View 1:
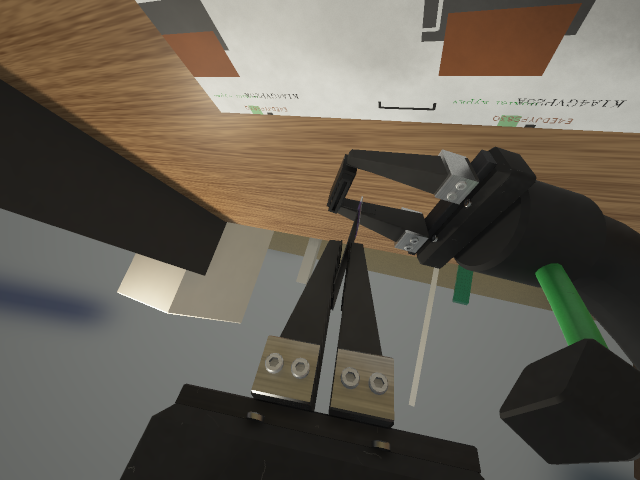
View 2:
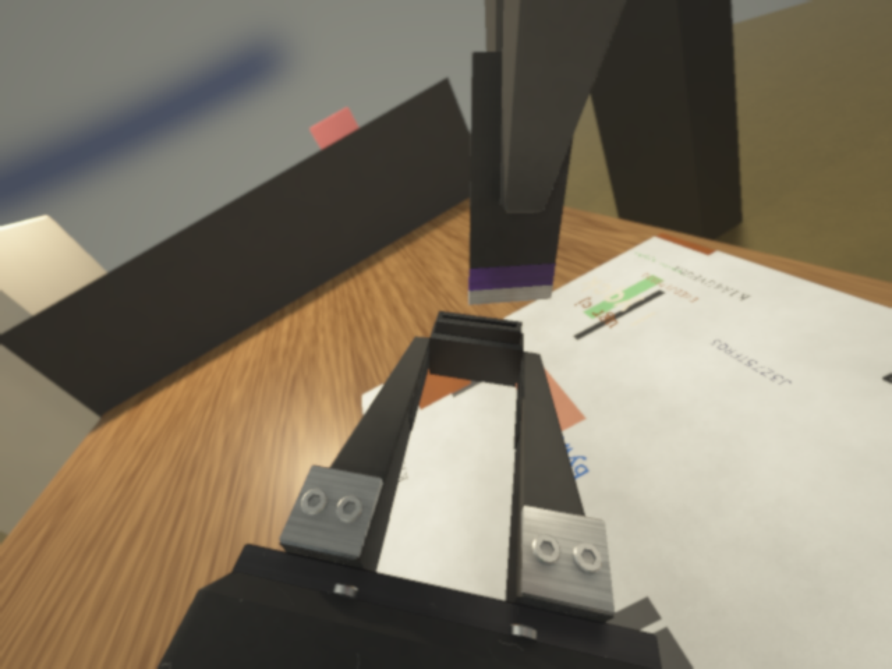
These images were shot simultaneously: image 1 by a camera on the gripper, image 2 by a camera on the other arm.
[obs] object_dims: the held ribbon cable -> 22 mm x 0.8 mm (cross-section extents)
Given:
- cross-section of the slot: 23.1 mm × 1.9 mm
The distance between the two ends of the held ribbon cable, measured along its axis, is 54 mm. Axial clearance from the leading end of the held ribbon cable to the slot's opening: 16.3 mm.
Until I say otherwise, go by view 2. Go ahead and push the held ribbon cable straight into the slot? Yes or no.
No. Swing the held ribbon cable's tail end 4° right and 6° toward the camera, pivoting on its leading end. Twist it 16° clockwise, as seen from its tail end. Move the held ribbon cable 8 mm left and 11 mm away from the camera. Then guide it straight in.
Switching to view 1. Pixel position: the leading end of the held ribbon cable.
[360, 212]
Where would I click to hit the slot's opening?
[339, 197]
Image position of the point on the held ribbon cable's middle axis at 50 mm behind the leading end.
[335, 290]
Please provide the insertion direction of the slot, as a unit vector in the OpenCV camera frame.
[0.19, -0.71, 0.68]
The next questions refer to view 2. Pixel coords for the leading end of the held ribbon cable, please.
[509, 301]
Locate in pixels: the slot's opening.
[479, 320]
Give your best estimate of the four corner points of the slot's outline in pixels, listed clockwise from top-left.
[443, 313], [516, 323], [516, 327], [442, 317]
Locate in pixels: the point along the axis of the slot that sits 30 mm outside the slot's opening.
[489, 231]
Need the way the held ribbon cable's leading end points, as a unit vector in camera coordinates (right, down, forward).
[0.03, 0.85, 0.52]
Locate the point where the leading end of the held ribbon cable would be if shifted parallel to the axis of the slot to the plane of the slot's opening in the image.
[501, 347]
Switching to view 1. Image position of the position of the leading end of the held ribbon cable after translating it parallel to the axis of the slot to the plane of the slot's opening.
[362, 193]
